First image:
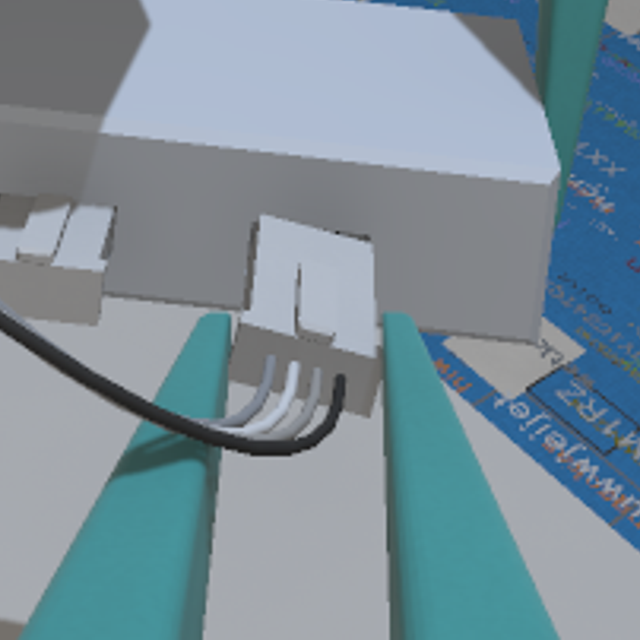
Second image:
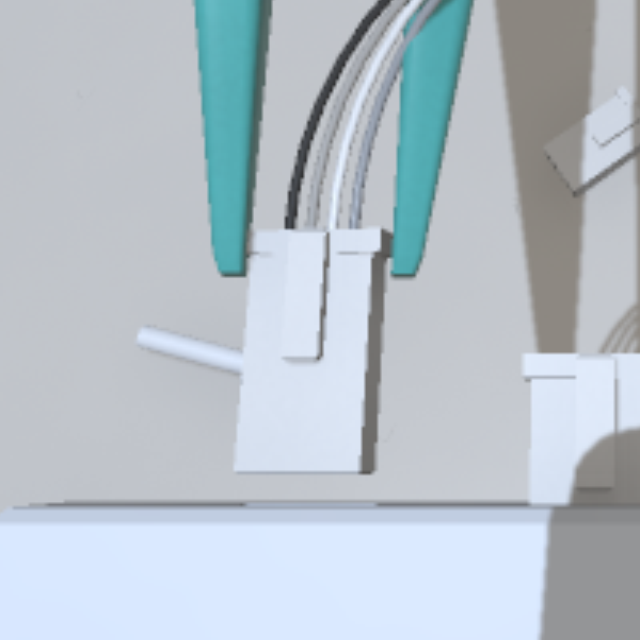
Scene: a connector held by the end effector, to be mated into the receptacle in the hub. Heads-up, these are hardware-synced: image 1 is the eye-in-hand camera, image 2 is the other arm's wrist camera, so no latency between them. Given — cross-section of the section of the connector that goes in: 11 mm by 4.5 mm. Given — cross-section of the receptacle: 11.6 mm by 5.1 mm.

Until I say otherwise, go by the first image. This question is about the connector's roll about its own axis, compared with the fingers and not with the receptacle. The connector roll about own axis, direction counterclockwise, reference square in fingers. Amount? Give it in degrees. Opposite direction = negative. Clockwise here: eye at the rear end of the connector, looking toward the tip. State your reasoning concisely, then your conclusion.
Across its tip, its midline runs from (254, 234) to (366, 264)
Square in the fingers, that would run from (252, 249) to (368, 249)
So it's rolled about 15° clockwise
So: -15
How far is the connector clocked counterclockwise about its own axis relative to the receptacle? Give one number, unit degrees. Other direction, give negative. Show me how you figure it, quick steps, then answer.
Across its tip, its midline runs from (254, 234) to (366, 264)
Matched to the receptacle, that would run from (252, 243) to (367, 256)
So it's rolled about 9° clockwise
So: -9
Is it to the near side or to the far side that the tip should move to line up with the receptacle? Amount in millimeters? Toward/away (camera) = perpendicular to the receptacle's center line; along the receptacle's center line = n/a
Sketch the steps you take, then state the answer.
The first image: tip at (310, 249), receptacle at (308, 254)
The second image: tip at (304, 474), receptacle at (306, 504)
Let g be the gap along the axis, d the offset away from the first image's camera, and s the offset to the right in the first image
s ≈ 0.2 mm
In the first image it looks -0.4 mm out along the axis: 0.45 g + 0.89 d = -0.4
In the second image it looks 2.3 mm out along the axis: 1.0 g + 0.03 d = 2.3
Solving: g = 2.3 mm, d = -1.6 mm
So: 1.6 mm to the far side
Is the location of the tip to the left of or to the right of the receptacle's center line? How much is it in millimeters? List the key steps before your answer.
Tip at (310, 249), receptacle at (308, 254)
Gap along the axis ≈ 2.3 mm
Pushed straight in, it lands at (310, 237)
Its miss has a component of 1.9 px right
Scale that way ≈ 10.38 px/mm
Offset = 1.9 / 10.38 = 0.2 mm
So: 0.2 mm right
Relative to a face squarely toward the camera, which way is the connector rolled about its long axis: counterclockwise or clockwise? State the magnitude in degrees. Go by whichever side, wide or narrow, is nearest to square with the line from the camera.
13° clockwise
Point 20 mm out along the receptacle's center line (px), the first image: (303, 373)
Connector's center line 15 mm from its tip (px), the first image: (306, 336)
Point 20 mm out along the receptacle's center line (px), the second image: (323, 262)
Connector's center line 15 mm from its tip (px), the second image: (317, 291)
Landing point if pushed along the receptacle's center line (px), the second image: (302, 504)
